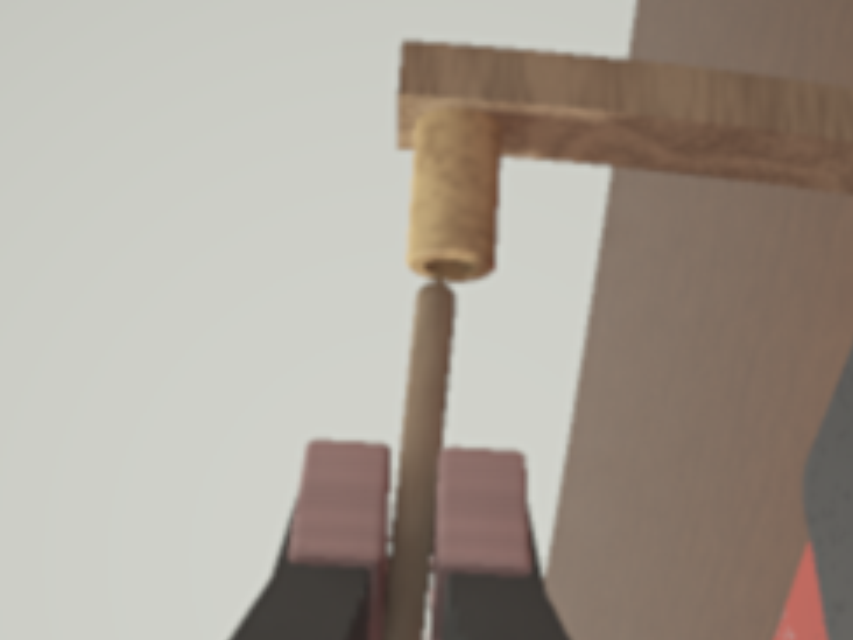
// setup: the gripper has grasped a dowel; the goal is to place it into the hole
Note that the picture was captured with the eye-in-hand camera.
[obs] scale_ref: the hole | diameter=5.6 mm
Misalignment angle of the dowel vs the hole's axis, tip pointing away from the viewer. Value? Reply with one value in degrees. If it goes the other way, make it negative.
-1
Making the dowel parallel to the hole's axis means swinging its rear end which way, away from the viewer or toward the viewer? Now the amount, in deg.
1 degree toward
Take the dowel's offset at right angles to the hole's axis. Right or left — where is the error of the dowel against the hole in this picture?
Left
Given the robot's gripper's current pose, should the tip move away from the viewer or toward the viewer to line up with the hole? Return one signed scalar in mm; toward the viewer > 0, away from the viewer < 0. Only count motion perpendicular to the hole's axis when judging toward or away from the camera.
+4.0
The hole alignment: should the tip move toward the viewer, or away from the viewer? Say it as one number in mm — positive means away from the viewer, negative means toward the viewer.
-4.0
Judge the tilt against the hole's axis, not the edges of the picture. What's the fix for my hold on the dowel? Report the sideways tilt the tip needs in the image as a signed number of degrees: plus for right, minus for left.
-2°
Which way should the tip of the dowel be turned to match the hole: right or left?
Left
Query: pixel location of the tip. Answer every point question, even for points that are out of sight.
[437, 282]
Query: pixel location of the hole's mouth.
[450, 268]
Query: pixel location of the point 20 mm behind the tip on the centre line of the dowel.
[419, 463]
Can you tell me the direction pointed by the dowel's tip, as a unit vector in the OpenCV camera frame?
[0.10, -0.99, 0.11]
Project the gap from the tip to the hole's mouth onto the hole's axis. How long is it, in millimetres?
0.2 mm
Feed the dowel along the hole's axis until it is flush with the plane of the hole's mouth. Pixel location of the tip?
[437, 280]
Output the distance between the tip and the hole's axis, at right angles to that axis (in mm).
4.2
